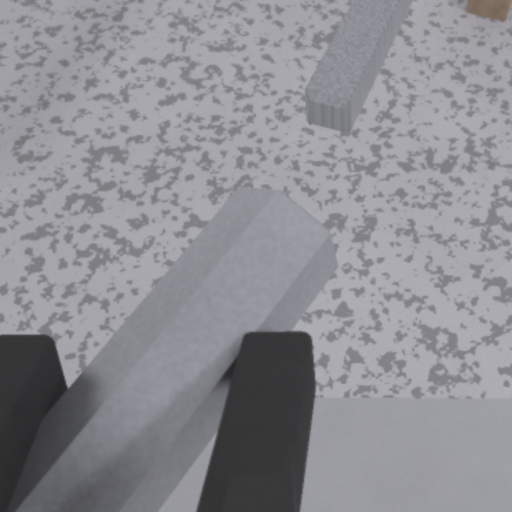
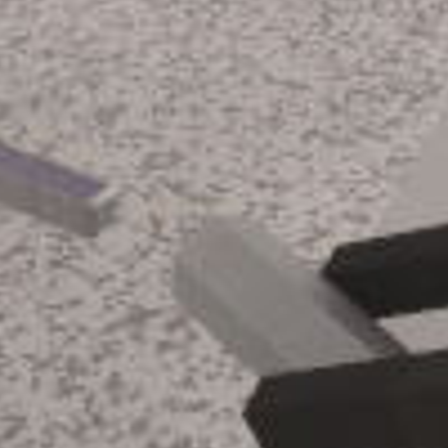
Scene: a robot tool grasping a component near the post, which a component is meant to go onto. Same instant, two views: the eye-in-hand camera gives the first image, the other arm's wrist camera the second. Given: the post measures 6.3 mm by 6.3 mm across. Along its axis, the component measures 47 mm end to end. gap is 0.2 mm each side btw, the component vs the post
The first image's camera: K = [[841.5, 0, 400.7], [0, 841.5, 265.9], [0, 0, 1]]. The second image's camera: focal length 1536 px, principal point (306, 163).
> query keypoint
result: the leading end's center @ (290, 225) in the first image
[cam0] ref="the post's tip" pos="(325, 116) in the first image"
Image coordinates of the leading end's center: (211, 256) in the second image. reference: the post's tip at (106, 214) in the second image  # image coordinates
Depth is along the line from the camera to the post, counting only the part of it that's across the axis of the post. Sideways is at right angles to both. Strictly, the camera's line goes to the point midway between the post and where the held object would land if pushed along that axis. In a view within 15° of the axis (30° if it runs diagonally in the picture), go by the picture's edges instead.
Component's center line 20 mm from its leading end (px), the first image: (187, 356)
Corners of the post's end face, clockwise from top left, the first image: (306, 96), (344, 105), (344, 135), (307, 125)
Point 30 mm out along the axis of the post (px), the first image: (235, 293)
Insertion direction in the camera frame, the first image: [0.28, -0.76, 0.58]
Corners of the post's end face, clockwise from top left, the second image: (91, 206), (117, 190), (120, 222), (95, 238)
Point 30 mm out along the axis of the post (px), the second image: (274, 280)
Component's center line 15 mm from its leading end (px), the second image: (278, 316)
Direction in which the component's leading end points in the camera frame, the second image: [-0.62, -0.48, 0.62]
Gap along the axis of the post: 17.8 mm
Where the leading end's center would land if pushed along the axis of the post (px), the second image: (116, 218)
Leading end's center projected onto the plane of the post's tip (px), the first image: (338, 127)
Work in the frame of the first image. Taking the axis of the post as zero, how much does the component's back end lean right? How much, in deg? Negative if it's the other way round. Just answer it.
-11
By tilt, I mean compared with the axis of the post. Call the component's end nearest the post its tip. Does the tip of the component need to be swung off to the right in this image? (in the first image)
No.
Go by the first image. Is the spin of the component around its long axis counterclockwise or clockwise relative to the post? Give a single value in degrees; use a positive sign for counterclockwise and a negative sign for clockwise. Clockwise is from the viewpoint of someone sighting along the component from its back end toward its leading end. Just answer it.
3
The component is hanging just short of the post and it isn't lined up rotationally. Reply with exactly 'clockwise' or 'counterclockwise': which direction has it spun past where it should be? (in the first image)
counterclockwise
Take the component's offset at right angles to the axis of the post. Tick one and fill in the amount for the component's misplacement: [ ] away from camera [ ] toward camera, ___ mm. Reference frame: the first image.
Away from camera, 0.8 mm
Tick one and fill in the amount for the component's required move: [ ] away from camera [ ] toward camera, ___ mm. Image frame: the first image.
Toward camera, 0.8 mm
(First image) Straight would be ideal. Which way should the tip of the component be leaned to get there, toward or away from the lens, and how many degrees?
Away from the lens, 13°
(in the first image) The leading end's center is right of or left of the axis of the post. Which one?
Right
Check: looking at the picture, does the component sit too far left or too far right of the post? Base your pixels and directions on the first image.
Too far right
